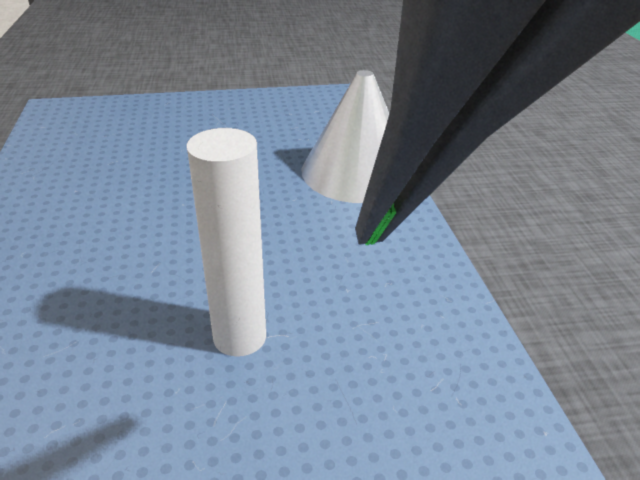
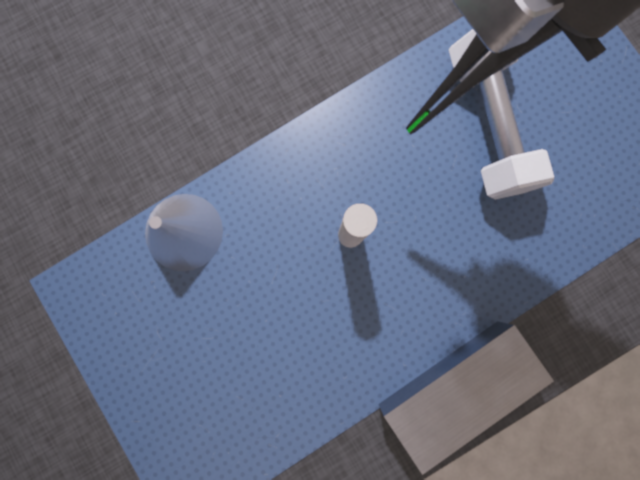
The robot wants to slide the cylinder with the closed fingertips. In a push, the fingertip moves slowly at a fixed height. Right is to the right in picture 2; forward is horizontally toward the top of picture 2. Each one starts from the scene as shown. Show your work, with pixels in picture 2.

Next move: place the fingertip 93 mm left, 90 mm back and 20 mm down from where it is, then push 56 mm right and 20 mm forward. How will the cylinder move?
Center of mass: (354, 228)
Path: (293, 245) to (360, 221)
The push is 93 mm up, and the edge of the base is 13 mm past the center of mass.
Tipping takes table friction over about 0.1, and most tables have more.
Answer: It starts to tip over.

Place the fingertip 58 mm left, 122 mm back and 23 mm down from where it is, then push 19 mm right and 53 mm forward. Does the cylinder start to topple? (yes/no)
Center of mass: (354, 228)
Path: (336, 284) to (359, 221)
The push is 90 mm up, and the edge of the base is 13 mm past the center of mass.
Tipping takes table friction over about 0.1, and most tables have more.
Answer: yes

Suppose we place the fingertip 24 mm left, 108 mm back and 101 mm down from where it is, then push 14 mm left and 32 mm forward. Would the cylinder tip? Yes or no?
Center of mass: (354, 228)
Path: (366, 269) to (352, 238)
The push is 12 mm up, and the edge of the base is 13 mm past the center of mass.
Tipping takes table friction over about 1.1, and most tables have less.
Answer: No

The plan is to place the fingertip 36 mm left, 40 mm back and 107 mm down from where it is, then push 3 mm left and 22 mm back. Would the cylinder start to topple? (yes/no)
Center of mass: (354, 228)
Path: (353, 204) to (351, 226)
The push is 6 mm up, and the edge of the base is 13 mm past the center of mass.
Tipping takes table friction over about 2.2, and most tables have less.
Answer: no

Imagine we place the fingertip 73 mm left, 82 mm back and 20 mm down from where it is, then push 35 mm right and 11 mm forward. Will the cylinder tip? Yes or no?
Center of mass: (354, 228)
Path: (318, 235) to (361, 222)
The push is 93 mm up, and the edge of the base is 13 mm past the center of mass.
Tipping takes table friction over about 0.1, and most tables have more.
Answer: Yes
